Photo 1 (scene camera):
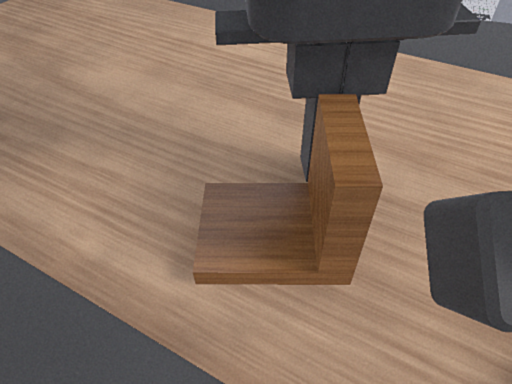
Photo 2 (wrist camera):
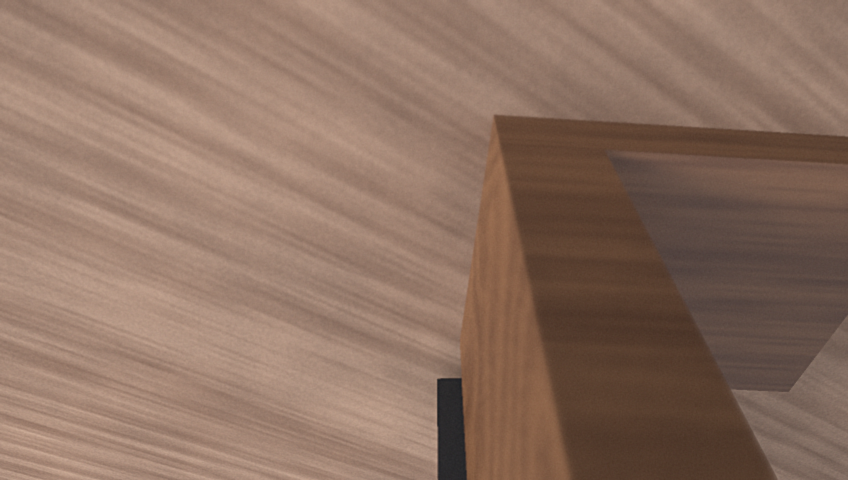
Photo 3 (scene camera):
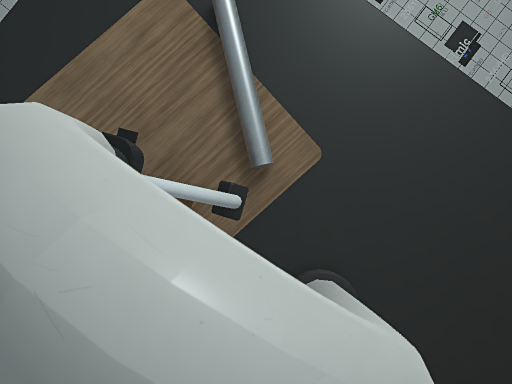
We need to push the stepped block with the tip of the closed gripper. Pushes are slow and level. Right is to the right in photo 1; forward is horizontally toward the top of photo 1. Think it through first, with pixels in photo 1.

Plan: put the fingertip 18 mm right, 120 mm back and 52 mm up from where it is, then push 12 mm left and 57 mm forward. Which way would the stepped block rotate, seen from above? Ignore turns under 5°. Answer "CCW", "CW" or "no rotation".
Center of mass: (305, 206)
Path: (460, 336) to (372, 184)
Looking along the push, its line passes 16 mm right of the center of mass.
Pushing on the right turns it counterclockwise.
Answer: CCW
